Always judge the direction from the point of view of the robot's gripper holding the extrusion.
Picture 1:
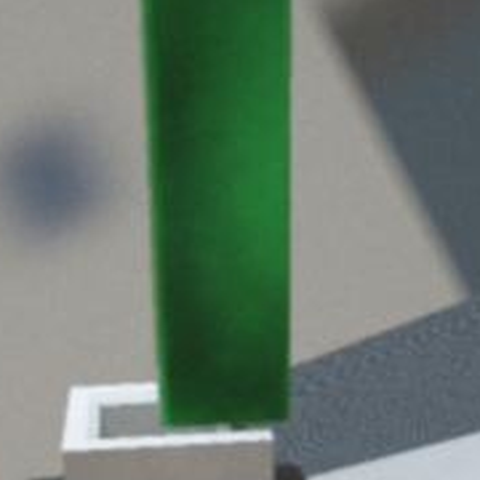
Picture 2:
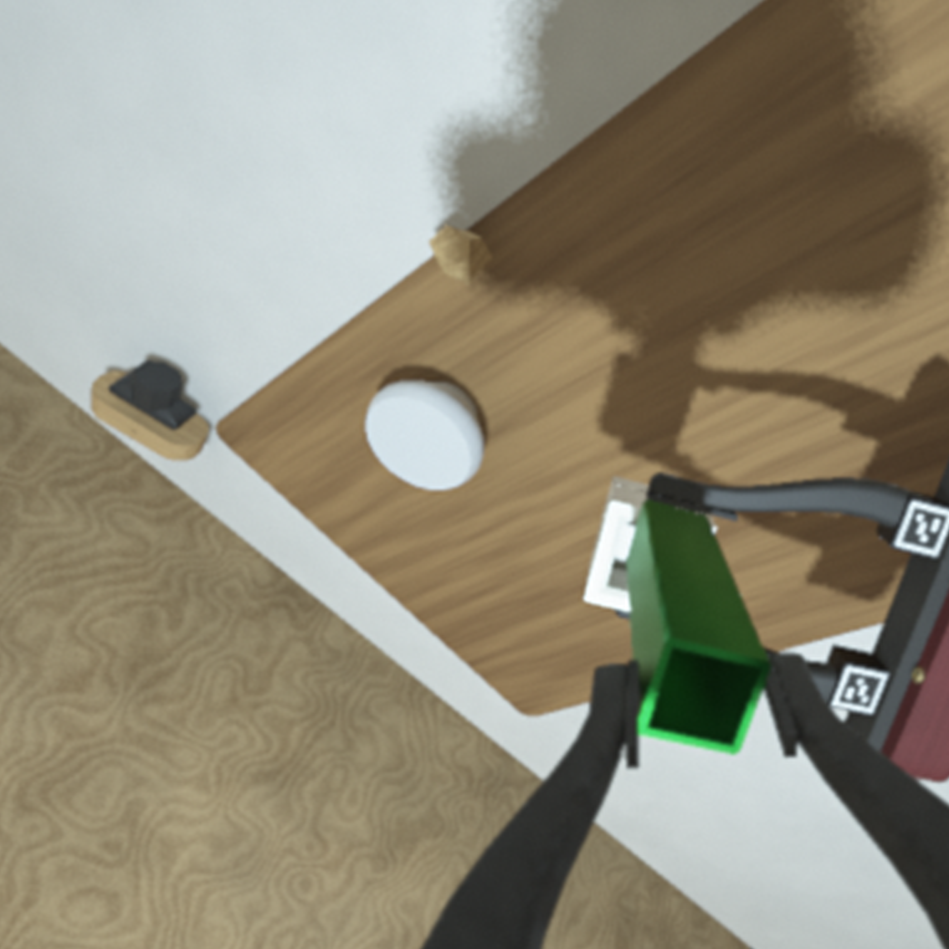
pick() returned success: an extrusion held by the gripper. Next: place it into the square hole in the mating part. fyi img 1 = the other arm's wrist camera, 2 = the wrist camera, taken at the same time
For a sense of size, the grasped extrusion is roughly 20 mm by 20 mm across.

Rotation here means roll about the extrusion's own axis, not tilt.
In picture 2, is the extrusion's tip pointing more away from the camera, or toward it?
away

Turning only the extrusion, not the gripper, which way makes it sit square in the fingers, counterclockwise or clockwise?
counterclockwise
